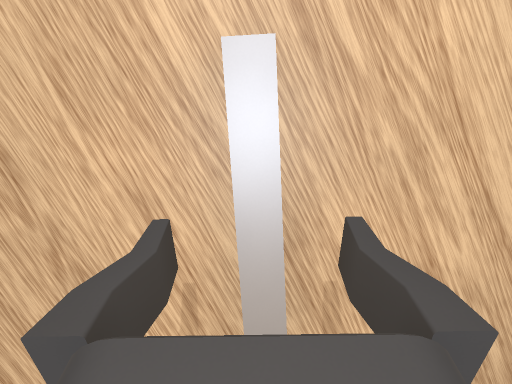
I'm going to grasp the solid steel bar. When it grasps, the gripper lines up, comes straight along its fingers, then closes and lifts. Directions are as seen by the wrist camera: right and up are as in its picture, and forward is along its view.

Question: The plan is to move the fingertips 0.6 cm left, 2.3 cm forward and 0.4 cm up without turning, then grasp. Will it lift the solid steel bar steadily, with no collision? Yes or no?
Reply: Yes
